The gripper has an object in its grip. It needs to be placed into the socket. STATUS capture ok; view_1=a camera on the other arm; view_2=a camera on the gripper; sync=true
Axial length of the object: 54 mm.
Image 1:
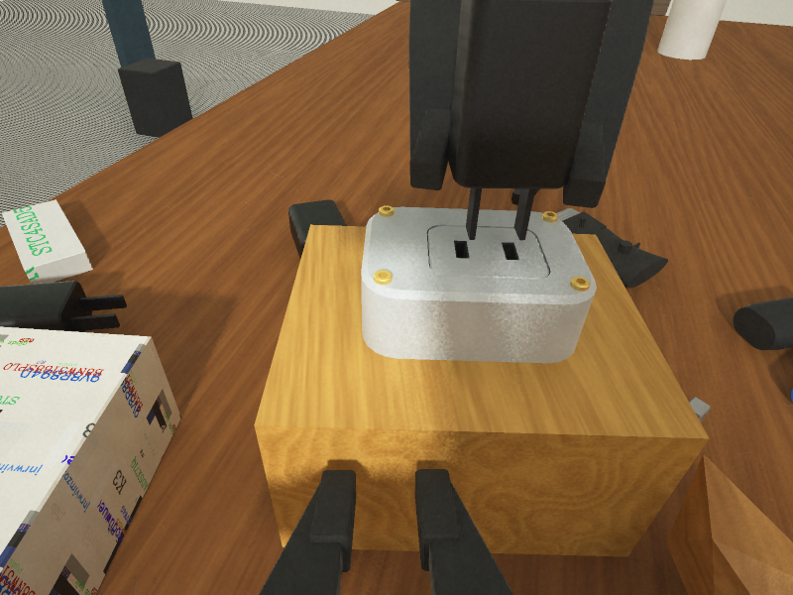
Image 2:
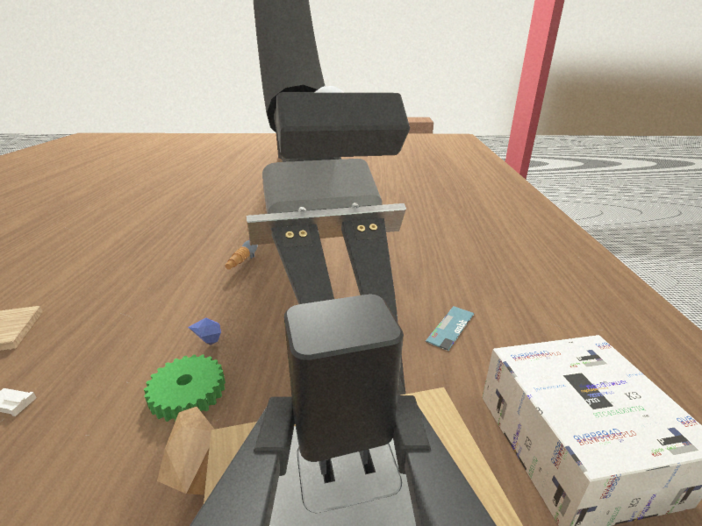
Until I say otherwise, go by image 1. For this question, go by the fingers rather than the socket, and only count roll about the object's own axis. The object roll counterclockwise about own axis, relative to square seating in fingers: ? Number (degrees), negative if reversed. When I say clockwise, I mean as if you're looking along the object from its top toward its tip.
14

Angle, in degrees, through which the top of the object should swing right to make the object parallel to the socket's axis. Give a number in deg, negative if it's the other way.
1

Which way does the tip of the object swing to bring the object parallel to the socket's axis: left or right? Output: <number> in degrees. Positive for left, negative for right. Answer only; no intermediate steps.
1

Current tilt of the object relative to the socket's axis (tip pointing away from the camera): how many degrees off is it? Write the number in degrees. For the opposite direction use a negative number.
-1

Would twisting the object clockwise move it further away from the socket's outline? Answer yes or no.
No

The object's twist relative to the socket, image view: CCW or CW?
CCW

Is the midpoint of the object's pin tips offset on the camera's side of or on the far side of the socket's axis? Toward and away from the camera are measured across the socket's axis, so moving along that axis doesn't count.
far side

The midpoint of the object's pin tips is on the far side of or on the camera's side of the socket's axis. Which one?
far side
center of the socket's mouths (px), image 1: (485, 250)
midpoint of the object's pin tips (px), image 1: (494, 234)
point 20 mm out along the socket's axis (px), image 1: (497, 179)
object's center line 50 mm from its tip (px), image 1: (530, 12)
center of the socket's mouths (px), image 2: (347, 465)
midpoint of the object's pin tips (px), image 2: (342, 460)
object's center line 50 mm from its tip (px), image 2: (342, 334)
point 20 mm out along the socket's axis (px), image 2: (346, 422)
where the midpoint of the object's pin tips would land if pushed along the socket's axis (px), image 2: (342, 469)
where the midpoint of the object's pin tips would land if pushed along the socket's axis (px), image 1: (492, 248)
